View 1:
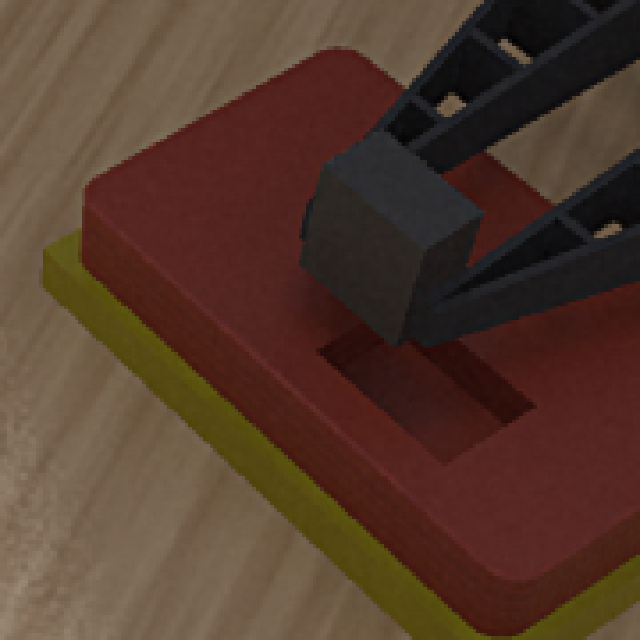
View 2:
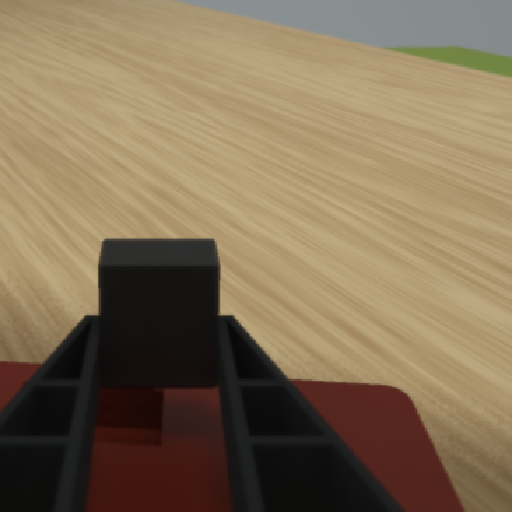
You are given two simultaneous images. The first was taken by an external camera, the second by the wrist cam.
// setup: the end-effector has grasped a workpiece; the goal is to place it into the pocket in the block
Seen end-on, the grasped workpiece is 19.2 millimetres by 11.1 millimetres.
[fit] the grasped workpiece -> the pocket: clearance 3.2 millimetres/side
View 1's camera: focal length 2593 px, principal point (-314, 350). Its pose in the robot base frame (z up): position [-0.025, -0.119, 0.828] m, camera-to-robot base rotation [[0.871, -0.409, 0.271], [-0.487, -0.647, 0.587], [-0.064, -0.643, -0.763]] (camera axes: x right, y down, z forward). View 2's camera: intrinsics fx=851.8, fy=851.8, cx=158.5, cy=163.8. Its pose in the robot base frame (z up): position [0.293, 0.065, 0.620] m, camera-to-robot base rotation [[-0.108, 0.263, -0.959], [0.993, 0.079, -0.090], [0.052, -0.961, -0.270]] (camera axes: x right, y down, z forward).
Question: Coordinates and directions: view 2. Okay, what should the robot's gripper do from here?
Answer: Swing the workpiece's rear end 3° right, pivoting on its leading end. Shift the workpiece 11.8 mm left. Then guide it straight in.
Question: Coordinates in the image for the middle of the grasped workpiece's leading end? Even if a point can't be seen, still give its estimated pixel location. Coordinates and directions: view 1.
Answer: (374, 290)
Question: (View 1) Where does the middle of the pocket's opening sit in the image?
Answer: (424, 378)
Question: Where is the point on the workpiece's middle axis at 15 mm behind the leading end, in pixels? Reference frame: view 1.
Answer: (393, 221)
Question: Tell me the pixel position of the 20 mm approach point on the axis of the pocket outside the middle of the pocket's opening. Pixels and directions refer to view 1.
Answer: (447, 284)
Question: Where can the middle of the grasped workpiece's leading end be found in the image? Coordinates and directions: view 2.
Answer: (159, 374)
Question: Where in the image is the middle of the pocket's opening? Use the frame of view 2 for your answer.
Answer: (88, 411)
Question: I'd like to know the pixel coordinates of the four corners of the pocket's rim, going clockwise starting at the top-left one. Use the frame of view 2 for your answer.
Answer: (24, 381), (164, 389), (161, 446), (4, 436)
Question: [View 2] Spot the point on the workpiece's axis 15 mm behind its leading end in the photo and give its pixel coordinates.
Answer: (159, 292)
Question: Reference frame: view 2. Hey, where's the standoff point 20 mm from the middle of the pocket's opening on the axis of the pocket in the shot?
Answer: (92, 305)
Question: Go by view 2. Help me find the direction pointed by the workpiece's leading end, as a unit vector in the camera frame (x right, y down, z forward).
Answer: [0.00, 0.96, 0.27]
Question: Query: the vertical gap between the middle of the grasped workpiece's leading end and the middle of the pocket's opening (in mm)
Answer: 8.1
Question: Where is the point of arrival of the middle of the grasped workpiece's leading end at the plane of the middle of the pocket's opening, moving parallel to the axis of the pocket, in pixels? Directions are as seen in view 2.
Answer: (156, 415)
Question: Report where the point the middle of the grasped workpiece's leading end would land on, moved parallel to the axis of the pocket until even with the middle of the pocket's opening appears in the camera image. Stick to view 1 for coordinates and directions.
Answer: (366, 327)
